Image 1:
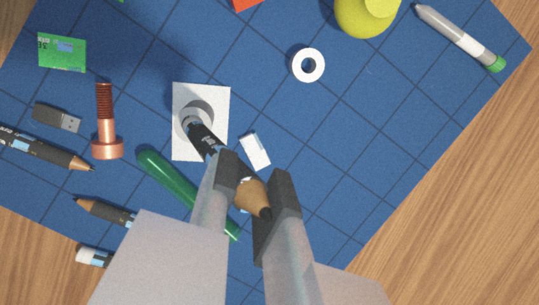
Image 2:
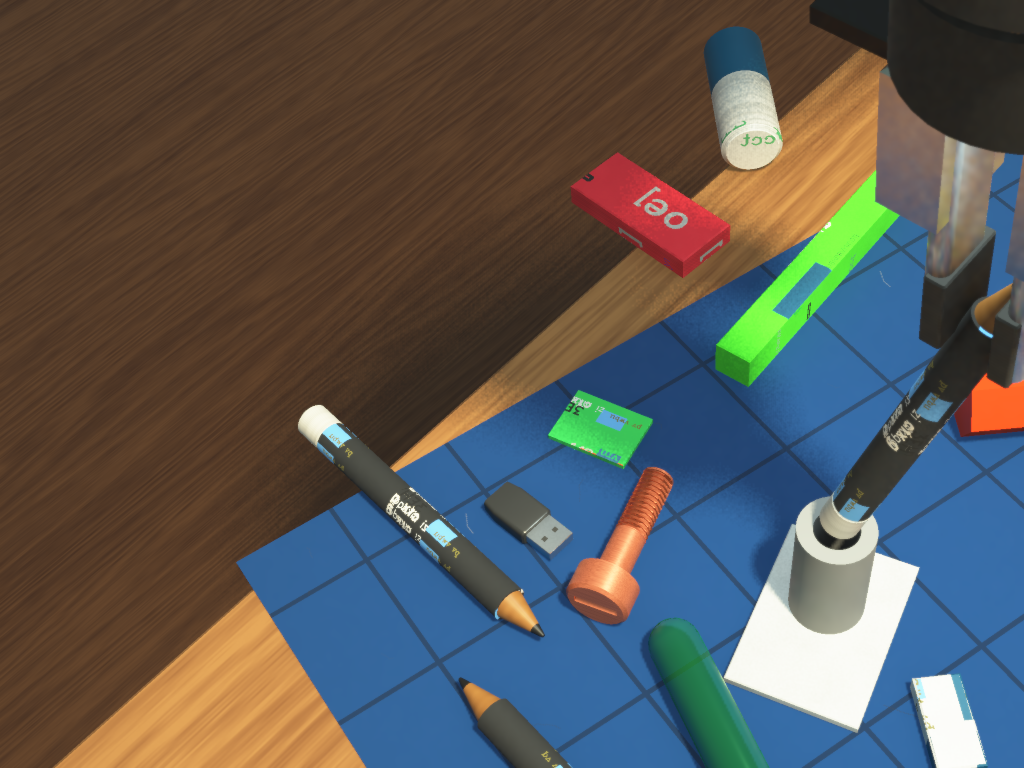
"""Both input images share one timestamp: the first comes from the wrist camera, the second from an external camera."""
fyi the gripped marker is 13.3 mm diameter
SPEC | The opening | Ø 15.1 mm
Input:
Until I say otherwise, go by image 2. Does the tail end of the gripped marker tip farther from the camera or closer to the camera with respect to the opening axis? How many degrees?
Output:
closer, 2.9°
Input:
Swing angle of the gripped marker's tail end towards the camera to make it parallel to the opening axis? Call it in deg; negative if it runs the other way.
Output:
-2.9
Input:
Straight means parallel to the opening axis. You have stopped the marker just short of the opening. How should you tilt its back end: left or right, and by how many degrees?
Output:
Left, 15.6°
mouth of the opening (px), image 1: x=192, y=125
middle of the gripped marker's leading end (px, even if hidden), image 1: x=192, y=126
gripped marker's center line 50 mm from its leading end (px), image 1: x=208, y=145
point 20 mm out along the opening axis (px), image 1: x=189, y=131
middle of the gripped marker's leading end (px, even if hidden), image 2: x=838, y=521
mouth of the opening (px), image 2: x=837, y=529
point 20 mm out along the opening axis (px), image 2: x=842, y=494
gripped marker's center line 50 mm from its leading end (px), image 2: x=899, y=443
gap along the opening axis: 4.7 mm
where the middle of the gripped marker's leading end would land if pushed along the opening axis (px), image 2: x=837, y=529
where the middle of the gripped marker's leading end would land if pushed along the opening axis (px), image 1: x=193, y=125
